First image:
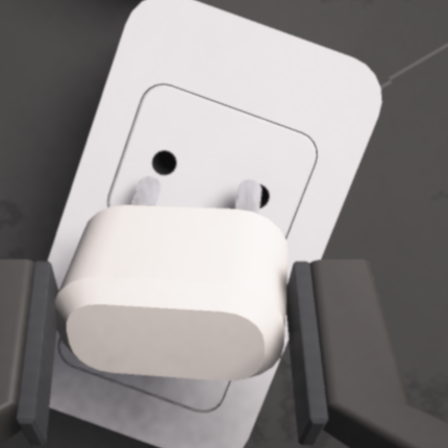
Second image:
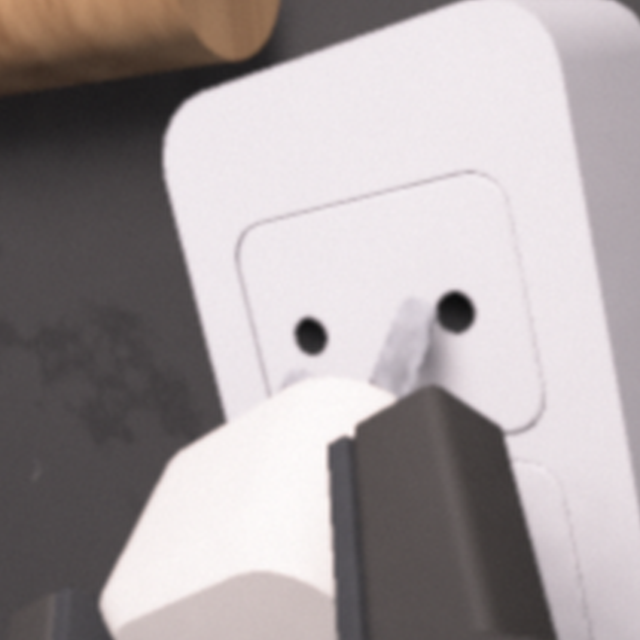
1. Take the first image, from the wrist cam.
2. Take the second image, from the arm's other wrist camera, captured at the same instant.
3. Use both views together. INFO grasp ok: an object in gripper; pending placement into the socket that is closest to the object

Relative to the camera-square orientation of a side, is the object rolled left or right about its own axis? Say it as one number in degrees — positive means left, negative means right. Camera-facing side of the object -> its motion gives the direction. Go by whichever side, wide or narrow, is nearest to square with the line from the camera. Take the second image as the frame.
-28

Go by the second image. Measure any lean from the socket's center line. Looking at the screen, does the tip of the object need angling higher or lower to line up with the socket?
Lower

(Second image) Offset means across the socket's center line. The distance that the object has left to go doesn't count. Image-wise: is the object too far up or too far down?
Too far down

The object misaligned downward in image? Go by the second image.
Yes

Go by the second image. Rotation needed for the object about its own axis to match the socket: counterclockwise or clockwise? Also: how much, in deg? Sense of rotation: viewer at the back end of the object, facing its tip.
20° clockwise

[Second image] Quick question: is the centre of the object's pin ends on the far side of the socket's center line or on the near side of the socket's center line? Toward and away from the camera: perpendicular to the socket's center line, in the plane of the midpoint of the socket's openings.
Far side

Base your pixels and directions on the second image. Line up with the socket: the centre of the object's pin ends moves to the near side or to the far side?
Near side
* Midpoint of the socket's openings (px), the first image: (210, 179)
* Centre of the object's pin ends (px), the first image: (199, 185)
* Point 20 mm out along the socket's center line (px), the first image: (209, 189)
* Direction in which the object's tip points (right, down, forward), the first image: [0.15, -0.62, 0.77]
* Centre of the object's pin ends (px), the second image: (357, 346)
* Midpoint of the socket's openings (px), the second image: (379, 324)
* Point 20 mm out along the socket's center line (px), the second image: (284, 368)
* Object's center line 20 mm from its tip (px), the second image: (304, 475)
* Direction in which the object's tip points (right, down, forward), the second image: [0.34, -0.73, 0.59]
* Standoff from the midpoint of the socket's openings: 2.9 mm
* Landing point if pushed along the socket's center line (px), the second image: (370, 340)
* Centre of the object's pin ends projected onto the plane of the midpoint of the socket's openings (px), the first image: (199, 184)
